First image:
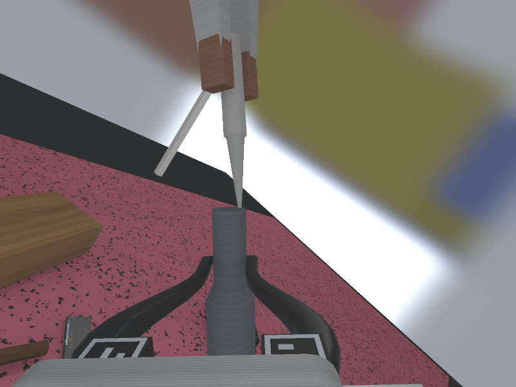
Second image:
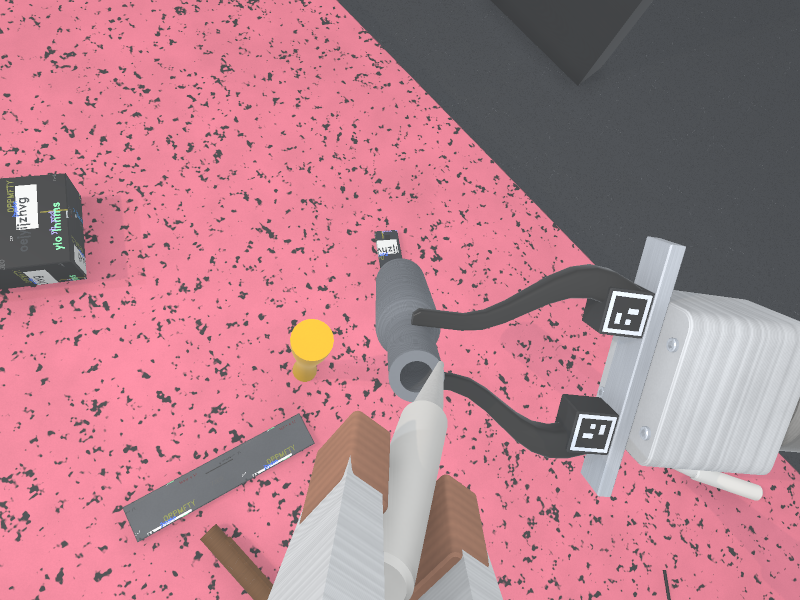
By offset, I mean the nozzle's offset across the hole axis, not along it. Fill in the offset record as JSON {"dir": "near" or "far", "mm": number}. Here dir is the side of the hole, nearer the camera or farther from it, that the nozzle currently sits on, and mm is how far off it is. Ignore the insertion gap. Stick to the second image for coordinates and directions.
{"dir": "near", "mm": 3.1}
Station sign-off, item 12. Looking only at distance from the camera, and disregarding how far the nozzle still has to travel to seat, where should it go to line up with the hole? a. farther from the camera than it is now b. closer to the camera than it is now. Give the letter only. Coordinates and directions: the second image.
a
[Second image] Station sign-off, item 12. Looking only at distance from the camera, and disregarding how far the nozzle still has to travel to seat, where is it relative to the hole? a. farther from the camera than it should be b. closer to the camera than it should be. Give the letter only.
b
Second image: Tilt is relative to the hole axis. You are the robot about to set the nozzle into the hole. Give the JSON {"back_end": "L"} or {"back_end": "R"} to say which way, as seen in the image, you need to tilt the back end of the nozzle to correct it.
{"back_end": "R"}
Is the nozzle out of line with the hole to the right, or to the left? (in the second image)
right
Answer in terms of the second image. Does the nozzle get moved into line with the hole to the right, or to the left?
left
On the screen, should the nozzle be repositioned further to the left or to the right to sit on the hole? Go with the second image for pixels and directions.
It should be repositioned further to the left.
